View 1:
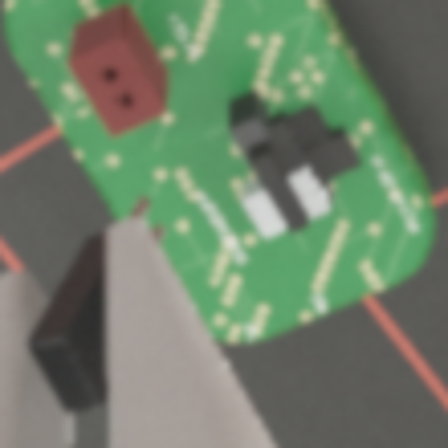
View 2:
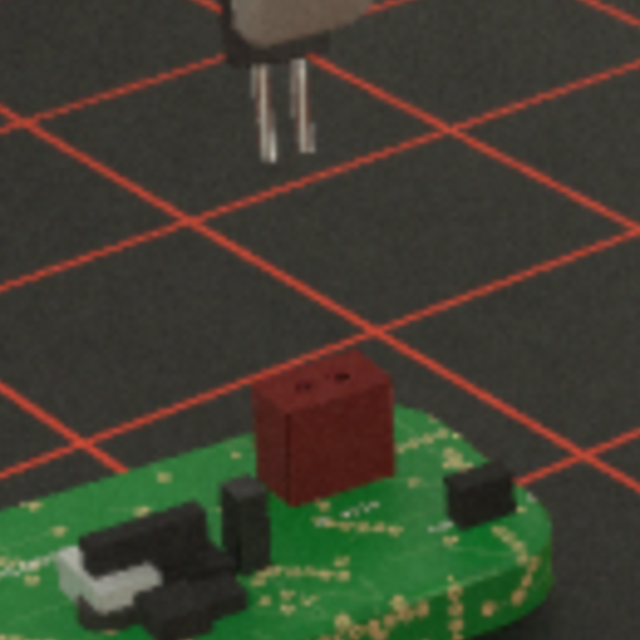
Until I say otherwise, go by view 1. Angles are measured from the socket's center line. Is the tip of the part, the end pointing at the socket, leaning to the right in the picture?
Yes

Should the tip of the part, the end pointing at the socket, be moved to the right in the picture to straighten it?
No

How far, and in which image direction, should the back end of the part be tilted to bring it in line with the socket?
15° to the right

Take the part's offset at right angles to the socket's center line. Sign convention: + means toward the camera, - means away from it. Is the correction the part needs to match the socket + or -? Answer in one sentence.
The correction is +.

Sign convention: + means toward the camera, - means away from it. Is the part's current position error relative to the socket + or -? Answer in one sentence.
The error is -.

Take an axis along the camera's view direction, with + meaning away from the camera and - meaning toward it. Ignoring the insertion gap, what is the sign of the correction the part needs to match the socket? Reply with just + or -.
-

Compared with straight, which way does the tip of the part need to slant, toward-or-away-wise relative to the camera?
Away from the camera

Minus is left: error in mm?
5.1 mm

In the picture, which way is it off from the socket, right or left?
right

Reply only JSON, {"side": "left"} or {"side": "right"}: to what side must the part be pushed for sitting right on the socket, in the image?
{"side": "left"}
